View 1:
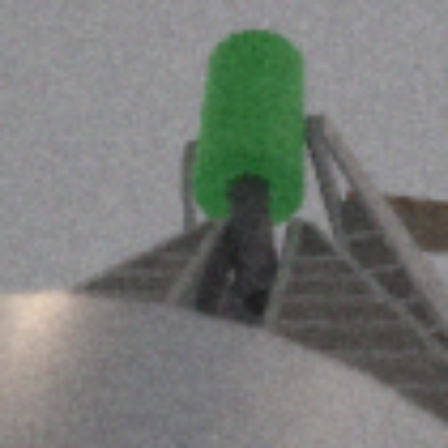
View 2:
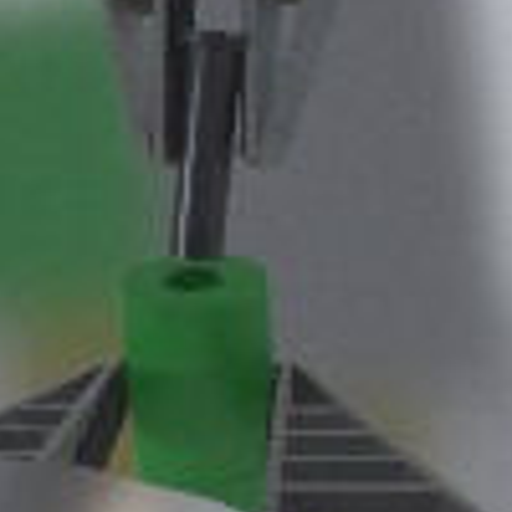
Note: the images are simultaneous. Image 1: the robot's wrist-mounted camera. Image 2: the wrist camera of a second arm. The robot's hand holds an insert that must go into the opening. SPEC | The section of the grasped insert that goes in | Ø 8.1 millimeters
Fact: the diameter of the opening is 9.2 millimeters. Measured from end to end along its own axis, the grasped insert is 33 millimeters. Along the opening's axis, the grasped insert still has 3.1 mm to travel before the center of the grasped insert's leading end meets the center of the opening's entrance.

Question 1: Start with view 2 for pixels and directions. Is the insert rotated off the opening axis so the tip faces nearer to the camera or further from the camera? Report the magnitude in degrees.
7 deg nearer
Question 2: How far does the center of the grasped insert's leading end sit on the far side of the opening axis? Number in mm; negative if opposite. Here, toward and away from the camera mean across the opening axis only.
1.5
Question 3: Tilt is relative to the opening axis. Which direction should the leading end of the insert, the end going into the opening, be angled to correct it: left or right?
right
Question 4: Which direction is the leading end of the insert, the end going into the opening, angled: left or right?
left
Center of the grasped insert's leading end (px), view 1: (248, 196)
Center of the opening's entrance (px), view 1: (248, 192)
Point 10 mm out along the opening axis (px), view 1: (246, 227)
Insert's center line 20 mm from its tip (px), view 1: (255, 256)
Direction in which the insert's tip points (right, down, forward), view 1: [-0.17, -0.50, 0.85]
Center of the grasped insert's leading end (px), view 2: (195, 255)
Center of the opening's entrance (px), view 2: (192, 278)
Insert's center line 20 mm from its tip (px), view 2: (209, 121)
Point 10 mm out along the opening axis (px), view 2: (188, 214)
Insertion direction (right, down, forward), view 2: [0.03, 0.94, 0.33]
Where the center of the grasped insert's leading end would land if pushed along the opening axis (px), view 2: (197, 274)
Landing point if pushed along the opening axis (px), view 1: (248, 185)
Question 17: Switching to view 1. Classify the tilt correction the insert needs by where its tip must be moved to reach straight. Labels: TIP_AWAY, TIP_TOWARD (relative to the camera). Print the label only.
TIP_TOWARD
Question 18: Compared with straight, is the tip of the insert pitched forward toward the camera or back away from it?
The tip is pitched back away from the camera.
